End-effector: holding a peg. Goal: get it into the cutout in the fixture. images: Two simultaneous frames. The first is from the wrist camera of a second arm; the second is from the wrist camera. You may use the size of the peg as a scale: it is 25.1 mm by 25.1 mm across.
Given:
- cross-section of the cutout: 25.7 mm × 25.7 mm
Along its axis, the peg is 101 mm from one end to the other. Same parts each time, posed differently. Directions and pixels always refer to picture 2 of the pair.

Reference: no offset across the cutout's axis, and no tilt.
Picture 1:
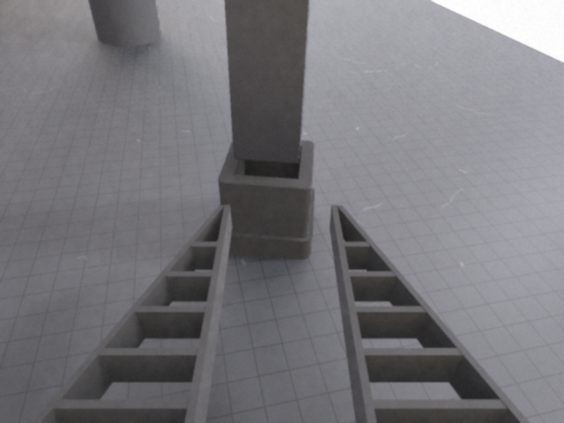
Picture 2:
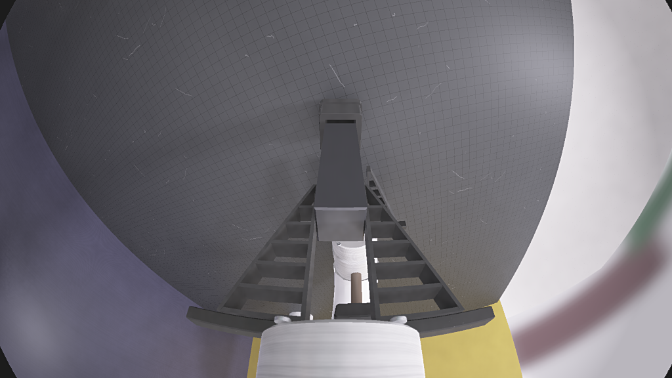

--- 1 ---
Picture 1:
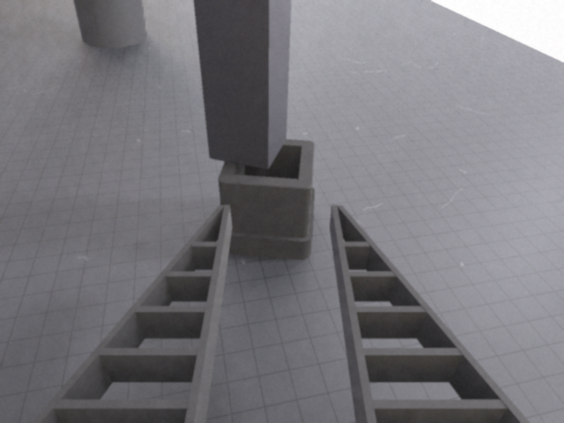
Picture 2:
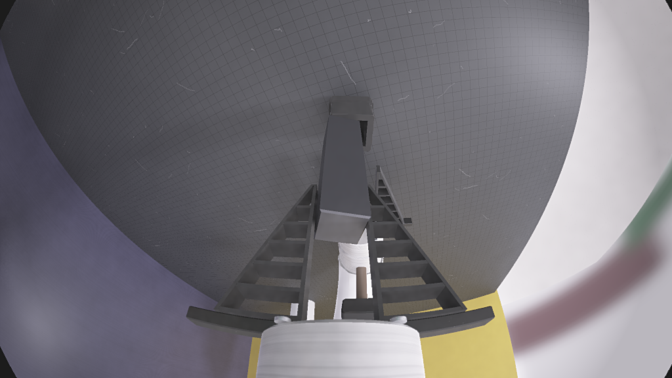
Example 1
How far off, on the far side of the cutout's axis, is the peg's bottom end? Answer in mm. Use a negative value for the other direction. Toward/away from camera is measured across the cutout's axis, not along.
-4.3
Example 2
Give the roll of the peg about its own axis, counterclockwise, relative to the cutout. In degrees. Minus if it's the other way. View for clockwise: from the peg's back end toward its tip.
-11.8
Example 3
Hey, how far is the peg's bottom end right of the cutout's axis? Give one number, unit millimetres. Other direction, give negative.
-8.8
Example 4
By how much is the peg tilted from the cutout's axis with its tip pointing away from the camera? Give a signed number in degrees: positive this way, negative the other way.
0.0
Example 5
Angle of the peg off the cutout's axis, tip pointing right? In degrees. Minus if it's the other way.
0.0
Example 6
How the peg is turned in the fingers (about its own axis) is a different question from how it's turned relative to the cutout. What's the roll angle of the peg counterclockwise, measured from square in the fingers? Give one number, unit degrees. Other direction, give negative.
-12.4
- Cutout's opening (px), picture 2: (351, 133)
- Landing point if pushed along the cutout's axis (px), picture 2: (341, 129)
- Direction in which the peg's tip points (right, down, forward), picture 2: [0.01, -0.69, 0.73]

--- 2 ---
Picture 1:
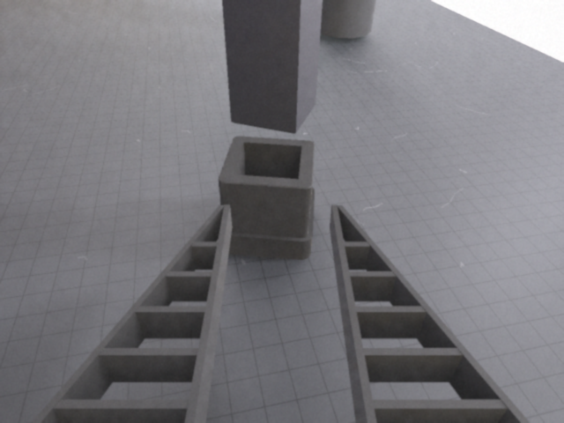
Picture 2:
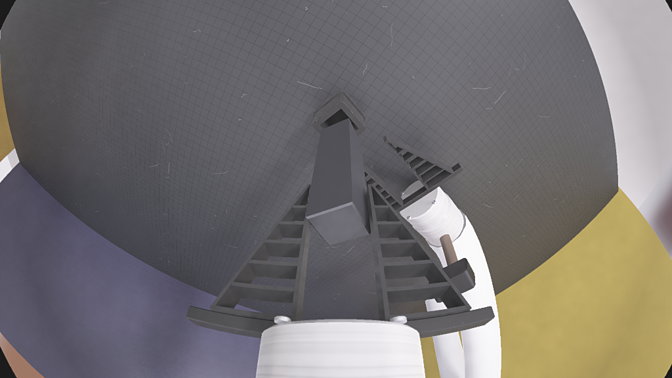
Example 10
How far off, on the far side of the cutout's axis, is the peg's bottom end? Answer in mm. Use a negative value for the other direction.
-0.7
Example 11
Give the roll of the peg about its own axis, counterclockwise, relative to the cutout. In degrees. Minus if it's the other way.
-14.3
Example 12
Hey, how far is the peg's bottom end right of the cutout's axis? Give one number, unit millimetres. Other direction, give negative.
1.9
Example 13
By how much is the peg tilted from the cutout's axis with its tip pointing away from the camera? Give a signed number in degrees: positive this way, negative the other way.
-0.5
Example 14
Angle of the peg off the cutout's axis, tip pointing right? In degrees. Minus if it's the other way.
0.8
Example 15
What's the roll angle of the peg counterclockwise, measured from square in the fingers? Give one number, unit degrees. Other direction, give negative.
25.2
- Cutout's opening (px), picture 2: (339, 126)
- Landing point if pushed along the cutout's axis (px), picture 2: (341, 126)
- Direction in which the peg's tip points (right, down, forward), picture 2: [0.01, -0.63, 0.77]

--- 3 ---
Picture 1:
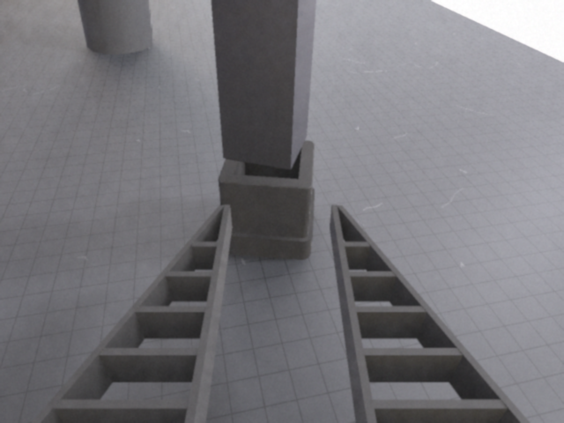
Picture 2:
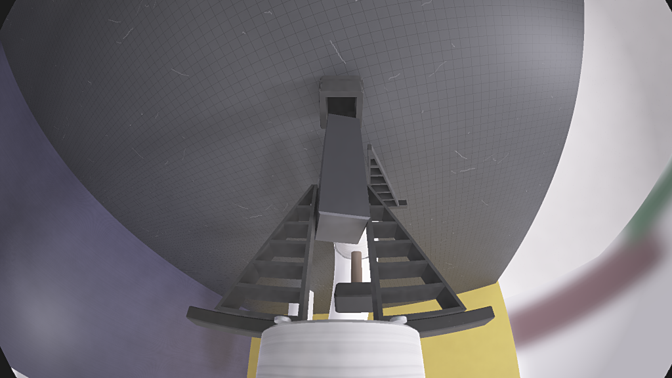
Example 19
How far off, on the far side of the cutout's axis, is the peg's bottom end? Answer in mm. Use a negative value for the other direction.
10.9
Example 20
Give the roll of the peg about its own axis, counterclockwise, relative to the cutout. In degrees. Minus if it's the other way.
-10.5
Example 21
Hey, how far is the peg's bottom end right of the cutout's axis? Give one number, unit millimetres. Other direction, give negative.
0.2
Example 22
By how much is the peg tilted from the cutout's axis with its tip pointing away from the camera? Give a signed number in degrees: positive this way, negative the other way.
0.1
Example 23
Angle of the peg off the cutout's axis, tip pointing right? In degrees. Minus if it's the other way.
0.1
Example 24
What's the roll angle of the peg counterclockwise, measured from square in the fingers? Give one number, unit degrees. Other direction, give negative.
-10.4
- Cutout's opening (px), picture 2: (341, 110)
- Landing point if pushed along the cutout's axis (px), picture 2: (341, 121)
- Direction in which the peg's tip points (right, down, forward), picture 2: [0.01, -0.71, 0.71]

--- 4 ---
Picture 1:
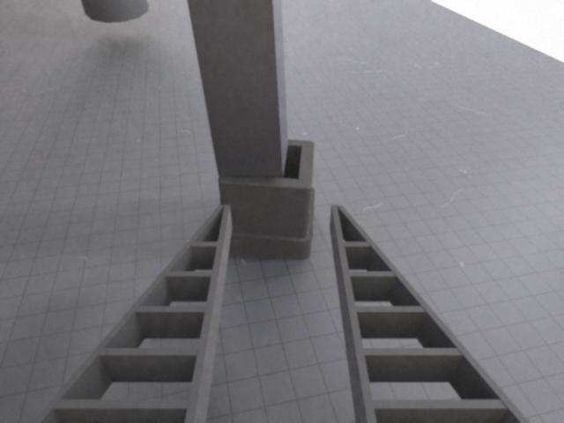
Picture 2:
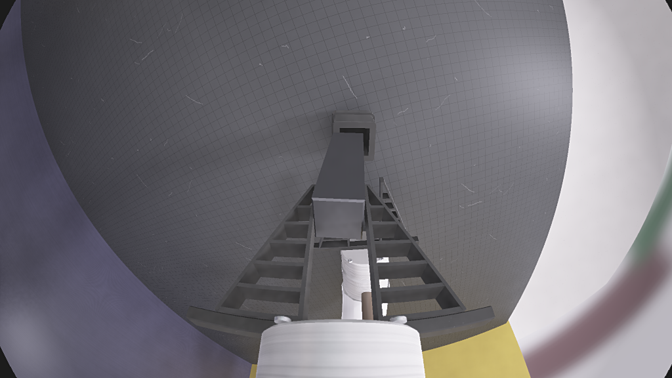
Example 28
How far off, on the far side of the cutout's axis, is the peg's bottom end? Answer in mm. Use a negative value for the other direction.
2.7
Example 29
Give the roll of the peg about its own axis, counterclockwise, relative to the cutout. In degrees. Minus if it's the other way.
0.0
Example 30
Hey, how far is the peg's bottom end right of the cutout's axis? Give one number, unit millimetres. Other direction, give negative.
-6.0
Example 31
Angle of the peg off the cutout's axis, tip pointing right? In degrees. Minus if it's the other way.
4.3
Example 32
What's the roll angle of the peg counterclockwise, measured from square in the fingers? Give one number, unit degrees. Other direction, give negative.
0.0
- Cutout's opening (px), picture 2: (354, 142)
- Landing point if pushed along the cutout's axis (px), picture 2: (347, 145)
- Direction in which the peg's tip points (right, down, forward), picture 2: [0.08, -0.52, 0.85]

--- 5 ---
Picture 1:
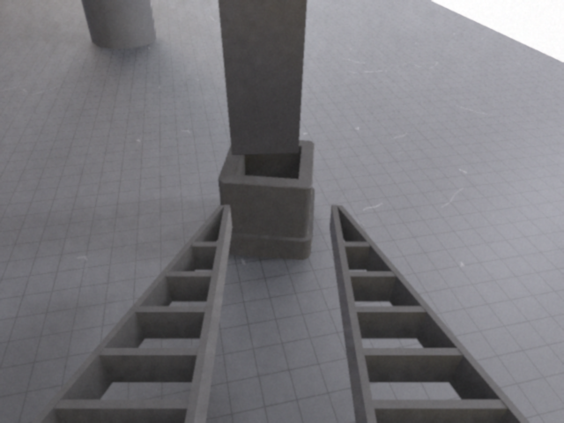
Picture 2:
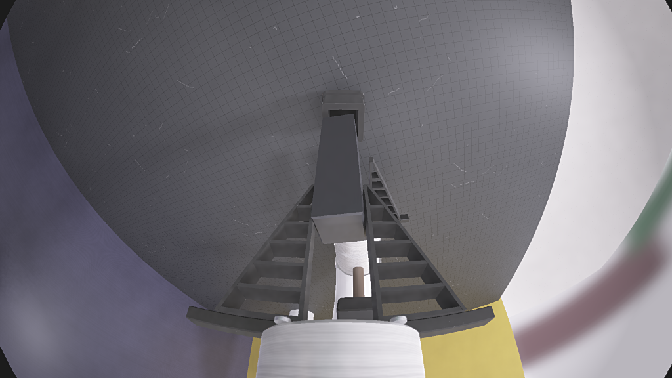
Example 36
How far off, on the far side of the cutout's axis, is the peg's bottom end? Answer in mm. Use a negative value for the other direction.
0.1
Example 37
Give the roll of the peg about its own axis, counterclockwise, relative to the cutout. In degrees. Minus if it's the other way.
9.4
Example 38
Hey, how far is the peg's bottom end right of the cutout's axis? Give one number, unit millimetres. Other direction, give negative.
-2.3
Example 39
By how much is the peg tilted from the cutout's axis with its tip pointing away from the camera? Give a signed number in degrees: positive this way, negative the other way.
-6.2
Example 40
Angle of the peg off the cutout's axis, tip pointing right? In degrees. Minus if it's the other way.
0.1
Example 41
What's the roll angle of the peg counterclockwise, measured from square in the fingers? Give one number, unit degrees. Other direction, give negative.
9.4
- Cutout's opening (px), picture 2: (343, 123)
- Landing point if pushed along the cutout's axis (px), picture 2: (340, 123)
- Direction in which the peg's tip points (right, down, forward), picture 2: [0.00, -0.71, 0.71]
